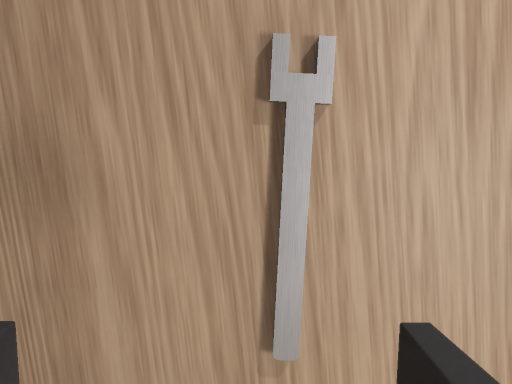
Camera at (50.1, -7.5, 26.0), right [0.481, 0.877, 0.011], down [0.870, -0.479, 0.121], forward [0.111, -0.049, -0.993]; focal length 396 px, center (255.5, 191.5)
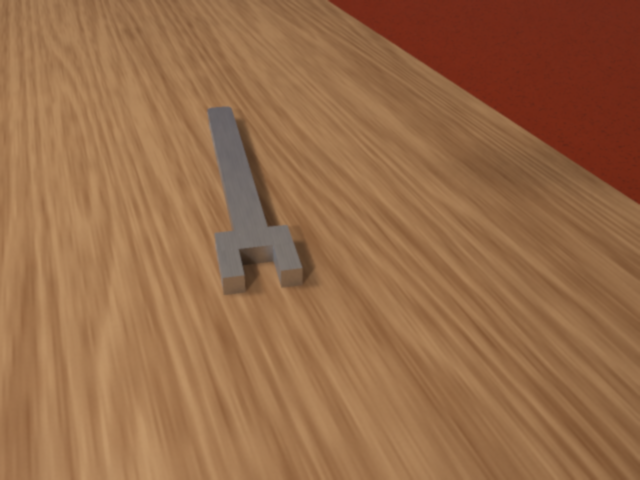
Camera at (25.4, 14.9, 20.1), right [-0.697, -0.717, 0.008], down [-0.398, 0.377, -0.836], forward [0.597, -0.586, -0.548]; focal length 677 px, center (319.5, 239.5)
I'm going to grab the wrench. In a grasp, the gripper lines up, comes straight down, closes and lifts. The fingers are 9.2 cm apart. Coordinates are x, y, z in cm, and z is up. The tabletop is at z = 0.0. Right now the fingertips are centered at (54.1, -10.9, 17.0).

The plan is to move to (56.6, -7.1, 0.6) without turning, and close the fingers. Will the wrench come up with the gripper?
Yes.

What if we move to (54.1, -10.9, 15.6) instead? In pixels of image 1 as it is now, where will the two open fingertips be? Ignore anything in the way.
(46, 331) and (380, 332)

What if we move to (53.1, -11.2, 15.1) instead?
(29, 297) and (350, 299)
